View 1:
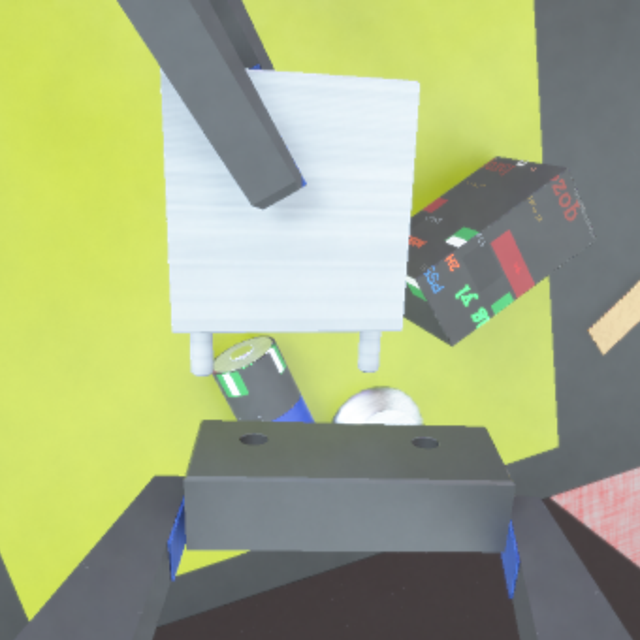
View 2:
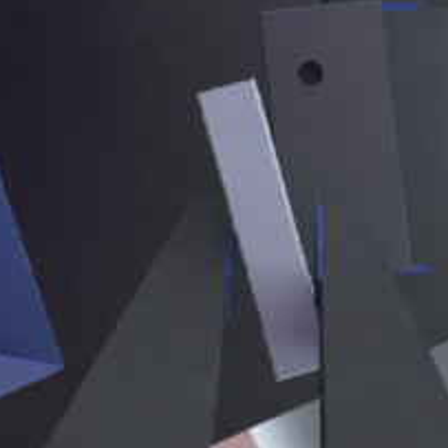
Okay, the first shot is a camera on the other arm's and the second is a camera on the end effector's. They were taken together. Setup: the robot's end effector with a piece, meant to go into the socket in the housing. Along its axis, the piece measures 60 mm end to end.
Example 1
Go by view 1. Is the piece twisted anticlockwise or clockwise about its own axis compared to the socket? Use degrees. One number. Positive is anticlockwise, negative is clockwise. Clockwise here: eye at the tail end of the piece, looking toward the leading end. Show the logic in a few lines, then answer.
Across its leading end, its midline runs from (191, 374) to (377, 370)
Matched to the socket, that would run from (192, 369) to (380, 374)
So it's rolled about 9° anticlockwise
Answer: 9

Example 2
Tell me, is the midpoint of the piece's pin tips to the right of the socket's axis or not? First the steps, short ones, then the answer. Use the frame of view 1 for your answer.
Leading end at (287, 372), socket at (340, 440)
Gap along the axis ≈ 10.4 mm
Pushed straight in, it lands at (286, 416)
Its miss has a component of 54.6 px to the left
Scale that way ≈ 4.6 px/mm
Offset = 54.6 / 4.6 = 11.9 mm
Answer: No

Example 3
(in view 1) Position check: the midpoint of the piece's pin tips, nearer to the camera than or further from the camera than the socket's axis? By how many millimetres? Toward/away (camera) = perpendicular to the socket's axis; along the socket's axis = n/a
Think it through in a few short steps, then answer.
Leading end at (287, 372), socket at (340, 440)
Gap along the axis ≈ 10.4 mm
Pushed straight in, it lands at (286, 416)
Its miss has a component of 23.0 px further from the camera
Scale that way ≈ 1.8 px/mm
Offset = 23.0 / 1.8 = 12.8 mm
Answer: Further, 12.8 mm

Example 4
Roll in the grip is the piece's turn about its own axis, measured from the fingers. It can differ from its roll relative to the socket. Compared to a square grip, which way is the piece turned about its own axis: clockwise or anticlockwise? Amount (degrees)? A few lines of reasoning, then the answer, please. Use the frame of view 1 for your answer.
Across its leading end, its midline runs from (191, 374) to (377, 370)
Square in the fingers, that would run from (195, 364) to (380, 380)
So it's rolled about 18° anticlockwise
Answer: Anticlockwise, 18°

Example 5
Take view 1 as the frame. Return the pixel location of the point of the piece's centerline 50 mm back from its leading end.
(290, 129)

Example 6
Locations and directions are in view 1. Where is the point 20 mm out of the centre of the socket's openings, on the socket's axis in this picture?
(344, 350)

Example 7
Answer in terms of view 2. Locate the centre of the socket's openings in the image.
(319, 151)

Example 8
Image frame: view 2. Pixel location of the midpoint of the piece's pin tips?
(268, 209)

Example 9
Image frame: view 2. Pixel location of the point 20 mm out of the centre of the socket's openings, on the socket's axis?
(323, 150)

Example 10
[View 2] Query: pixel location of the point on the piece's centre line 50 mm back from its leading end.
(265, 225)

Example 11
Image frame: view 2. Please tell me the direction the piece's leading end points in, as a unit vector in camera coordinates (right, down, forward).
[-0.07, -0.02, 1.00]

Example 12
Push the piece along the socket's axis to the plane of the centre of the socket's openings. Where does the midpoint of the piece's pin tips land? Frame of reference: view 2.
(269, 207)

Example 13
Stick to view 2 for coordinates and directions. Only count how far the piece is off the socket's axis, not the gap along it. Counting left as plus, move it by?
-11.6 mm

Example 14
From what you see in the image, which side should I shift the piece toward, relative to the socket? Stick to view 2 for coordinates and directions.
The right
